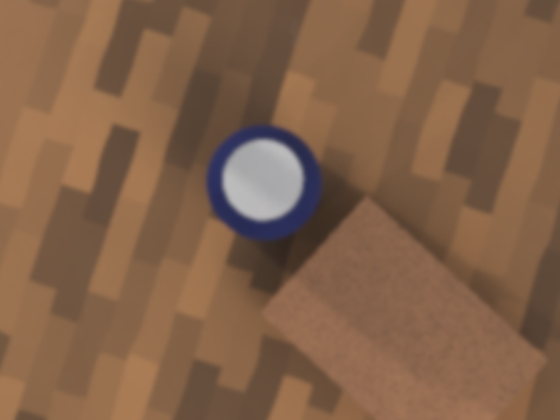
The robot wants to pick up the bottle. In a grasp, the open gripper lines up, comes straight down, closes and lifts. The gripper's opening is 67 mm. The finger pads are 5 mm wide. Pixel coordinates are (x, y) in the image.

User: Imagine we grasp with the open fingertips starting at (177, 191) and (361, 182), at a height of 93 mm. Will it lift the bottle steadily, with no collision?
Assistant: Yes
